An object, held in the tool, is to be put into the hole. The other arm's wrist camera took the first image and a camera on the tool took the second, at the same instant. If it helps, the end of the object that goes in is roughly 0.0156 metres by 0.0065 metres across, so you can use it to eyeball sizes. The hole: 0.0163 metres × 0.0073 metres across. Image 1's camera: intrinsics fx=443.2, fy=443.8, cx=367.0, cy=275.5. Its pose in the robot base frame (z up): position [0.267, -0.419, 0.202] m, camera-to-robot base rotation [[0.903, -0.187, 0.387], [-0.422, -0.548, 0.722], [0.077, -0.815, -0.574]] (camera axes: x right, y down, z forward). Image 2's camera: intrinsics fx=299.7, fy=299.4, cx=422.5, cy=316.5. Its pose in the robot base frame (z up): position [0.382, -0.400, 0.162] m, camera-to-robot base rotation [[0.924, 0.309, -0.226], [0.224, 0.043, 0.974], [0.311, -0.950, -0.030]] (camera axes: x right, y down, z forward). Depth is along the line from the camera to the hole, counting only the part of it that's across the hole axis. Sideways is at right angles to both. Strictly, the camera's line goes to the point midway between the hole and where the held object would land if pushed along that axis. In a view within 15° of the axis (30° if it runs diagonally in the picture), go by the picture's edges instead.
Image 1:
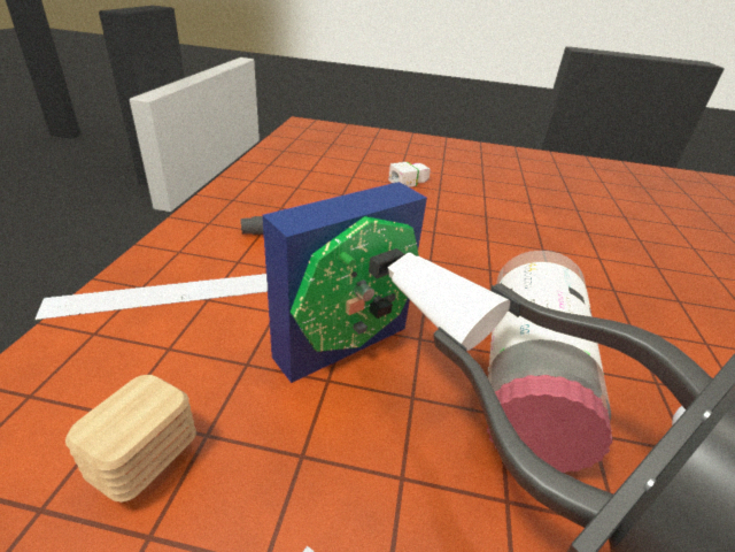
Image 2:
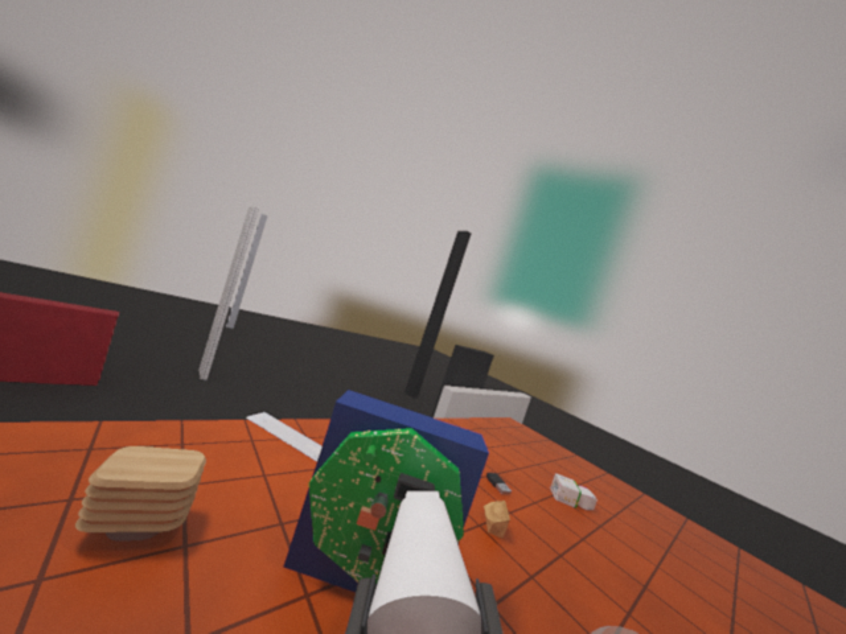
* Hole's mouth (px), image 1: [390, 266]
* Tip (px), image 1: [399, 264]
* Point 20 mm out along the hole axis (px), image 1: [415, 285]
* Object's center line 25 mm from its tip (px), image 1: [432, 288]
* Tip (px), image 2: [422, 497]
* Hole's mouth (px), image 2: [414, 495]
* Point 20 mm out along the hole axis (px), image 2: [411, 523]
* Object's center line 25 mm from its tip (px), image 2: [423, 537]
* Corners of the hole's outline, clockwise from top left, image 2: [400, 483], [431, 493], [427, 506], [396, 496]
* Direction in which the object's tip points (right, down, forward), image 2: [-0.01, -0.06, 1.00]
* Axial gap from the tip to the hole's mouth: 1.7 mm
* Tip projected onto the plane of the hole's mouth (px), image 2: [422, 495]
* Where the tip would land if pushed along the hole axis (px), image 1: [397, 262]
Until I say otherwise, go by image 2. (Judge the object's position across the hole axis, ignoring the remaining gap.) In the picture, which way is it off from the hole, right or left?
right
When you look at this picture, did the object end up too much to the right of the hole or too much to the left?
right
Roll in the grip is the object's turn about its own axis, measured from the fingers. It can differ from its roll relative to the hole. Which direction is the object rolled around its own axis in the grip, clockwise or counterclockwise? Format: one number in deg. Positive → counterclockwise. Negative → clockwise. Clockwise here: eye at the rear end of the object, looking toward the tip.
0.0
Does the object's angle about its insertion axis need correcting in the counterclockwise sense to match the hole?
No.
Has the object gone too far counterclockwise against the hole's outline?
Yes
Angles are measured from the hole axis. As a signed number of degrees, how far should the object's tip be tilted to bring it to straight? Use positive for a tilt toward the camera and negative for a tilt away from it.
-2.0°
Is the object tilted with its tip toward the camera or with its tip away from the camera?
It's tilted 2.0° with its tip toward the camera.
